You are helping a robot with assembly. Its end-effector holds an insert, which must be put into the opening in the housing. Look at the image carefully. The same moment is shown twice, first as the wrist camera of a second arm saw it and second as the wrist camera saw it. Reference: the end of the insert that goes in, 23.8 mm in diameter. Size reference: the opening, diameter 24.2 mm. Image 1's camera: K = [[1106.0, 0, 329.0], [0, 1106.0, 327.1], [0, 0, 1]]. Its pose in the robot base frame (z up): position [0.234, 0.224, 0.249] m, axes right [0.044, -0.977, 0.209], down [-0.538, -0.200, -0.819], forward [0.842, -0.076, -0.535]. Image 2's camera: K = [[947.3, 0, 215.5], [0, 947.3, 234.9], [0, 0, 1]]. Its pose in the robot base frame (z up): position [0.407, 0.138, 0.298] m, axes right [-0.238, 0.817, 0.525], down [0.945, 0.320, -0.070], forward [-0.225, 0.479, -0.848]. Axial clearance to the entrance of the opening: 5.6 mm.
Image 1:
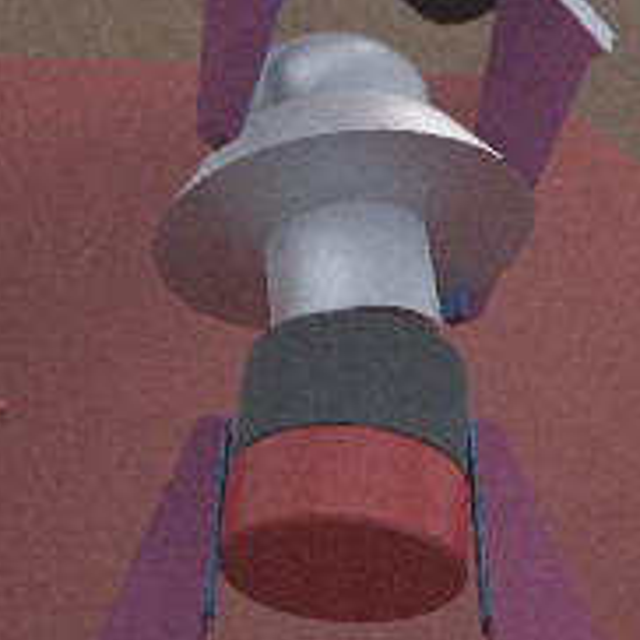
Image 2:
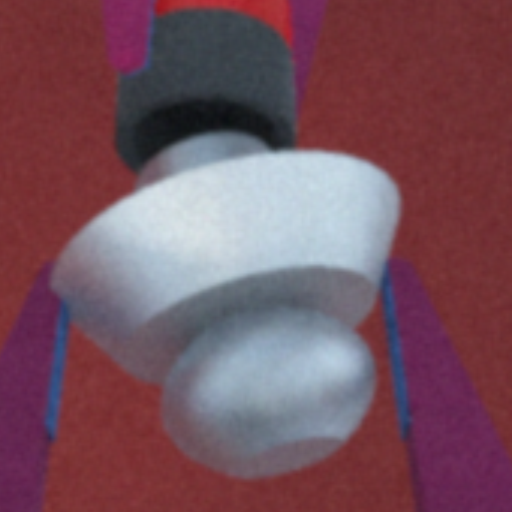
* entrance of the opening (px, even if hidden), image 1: (355, 376)
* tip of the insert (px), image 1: (359, 343)
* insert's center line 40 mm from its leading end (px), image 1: (327, 113)
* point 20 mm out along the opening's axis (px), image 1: (363, 263)
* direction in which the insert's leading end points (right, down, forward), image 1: [0.11, 0.89, -0.44]
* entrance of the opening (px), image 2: (205, 146)
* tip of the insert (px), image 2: (204, 174)
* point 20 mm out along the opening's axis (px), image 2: (204, 252)
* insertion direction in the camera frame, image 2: [0.00, -0.87, 0.49]
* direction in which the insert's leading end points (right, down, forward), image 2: [-0.25, -0.85, 0.47]
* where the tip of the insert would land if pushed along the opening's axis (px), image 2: (204, 146)
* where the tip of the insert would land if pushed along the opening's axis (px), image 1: (356, 376)
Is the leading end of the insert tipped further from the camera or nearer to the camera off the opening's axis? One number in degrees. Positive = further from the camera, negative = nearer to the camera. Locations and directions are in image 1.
10
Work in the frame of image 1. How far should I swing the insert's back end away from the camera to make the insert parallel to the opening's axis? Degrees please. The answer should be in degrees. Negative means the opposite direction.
10
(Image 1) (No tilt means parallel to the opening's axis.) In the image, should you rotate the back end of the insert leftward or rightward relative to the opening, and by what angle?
Rightward, 11°
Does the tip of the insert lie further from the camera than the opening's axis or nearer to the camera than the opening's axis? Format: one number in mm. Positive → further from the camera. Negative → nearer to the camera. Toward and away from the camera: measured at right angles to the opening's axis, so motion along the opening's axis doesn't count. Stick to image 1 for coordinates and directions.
0
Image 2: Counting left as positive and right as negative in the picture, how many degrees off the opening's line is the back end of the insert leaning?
-14°
